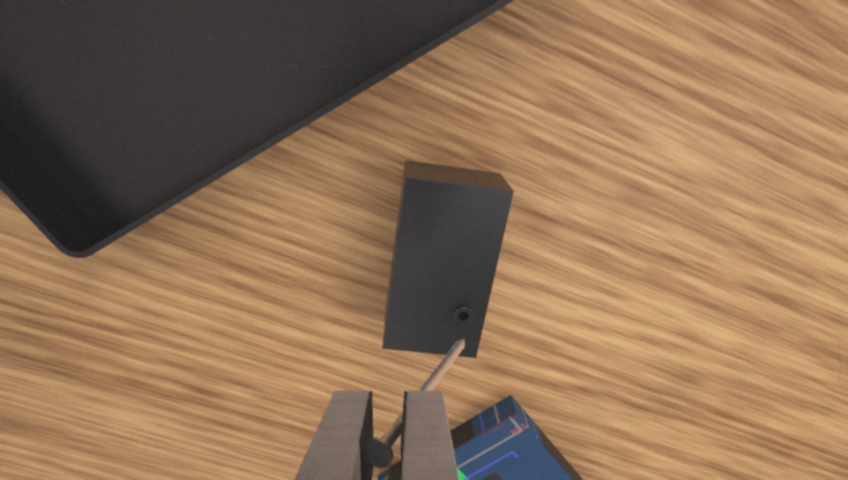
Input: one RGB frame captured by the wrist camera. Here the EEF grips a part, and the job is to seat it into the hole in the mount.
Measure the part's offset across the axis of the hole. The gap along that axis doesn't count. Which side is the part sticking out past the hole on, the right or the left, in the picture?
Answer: left
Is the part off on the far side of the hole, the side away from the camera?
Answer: No
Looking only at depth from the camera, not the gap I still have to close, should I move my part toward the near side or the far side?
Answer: Toward the far side.
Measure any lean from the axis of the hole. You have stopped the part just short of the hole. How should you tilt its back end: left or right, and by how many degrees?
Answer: Right, 20.7°
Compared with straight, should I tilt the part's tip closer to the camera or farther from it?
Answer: Closer to the camera.
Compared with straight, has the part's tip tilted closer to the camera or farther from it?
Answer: Farther from the camera.
